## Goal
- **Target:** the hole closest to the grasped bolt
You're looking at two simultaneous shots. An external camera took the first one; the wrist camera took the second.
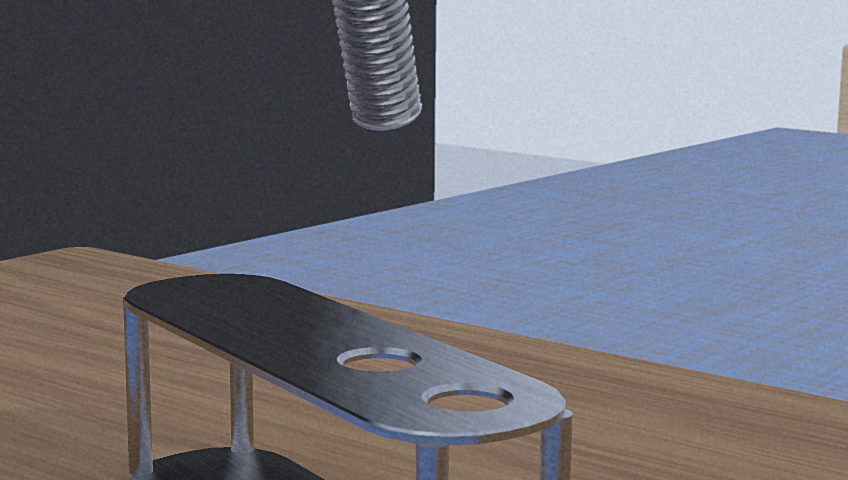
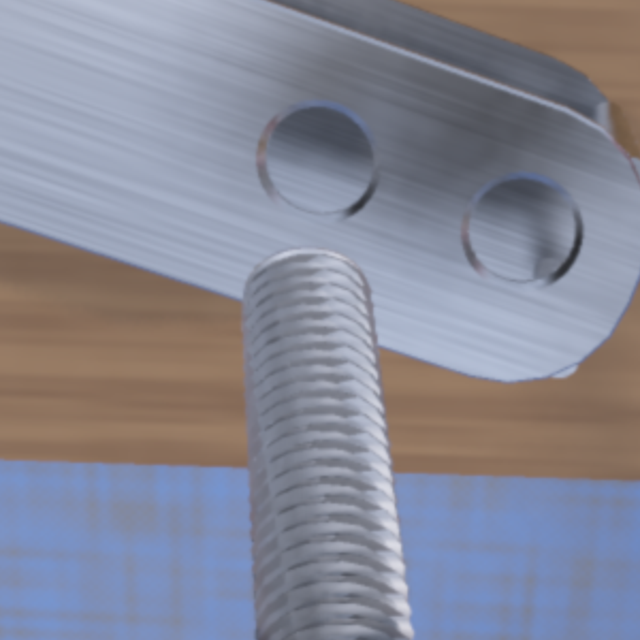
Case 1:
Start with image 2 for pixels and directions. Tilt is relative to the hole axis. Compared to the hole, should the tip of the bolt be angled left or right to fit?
Right.

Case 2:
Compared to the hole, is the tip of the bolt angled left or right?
Left.

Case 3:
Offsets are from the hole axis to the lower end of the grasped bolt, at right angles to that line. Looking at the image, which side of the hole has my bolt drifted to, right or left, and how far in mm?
Right, 3.5 mm

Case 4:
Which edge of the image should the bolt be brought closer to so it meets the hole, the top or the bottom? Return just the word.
top

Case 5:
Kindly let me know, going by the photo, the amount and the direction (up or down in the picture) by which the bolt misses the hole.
Down, 2.7 mm

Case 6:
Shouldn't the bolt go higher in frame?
Yes

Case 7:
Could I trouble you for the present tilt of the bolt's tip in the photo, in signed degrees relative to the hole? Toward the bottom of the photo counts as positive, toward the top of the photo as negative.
-24°
